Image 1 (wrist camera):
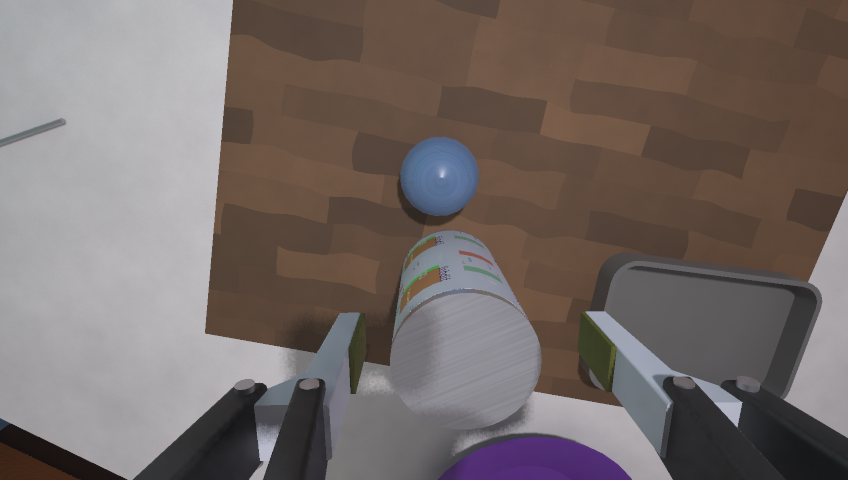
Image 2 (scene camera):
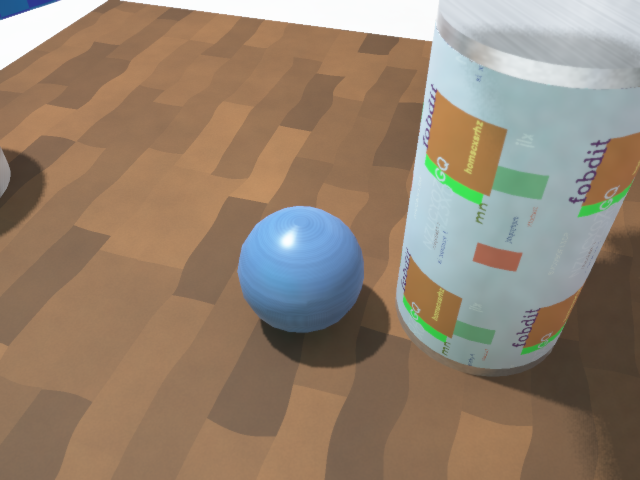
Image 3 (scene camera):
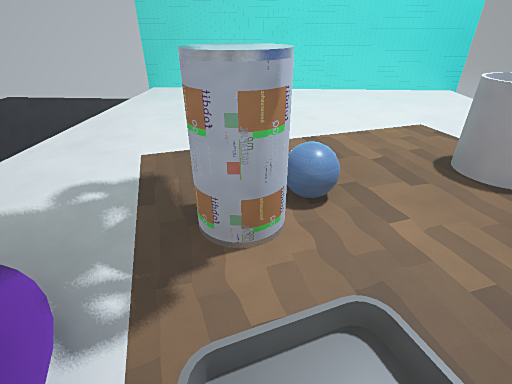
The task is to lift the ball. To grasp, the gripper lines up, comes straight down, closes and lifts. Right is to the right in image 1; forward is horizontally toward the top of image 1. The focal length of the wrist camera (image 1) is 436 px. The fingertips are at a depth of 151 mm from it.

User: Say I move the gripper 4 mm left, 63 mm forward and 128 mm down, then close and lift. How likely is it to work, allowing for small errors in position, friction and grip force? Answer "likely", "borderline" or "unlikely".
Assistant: borderline
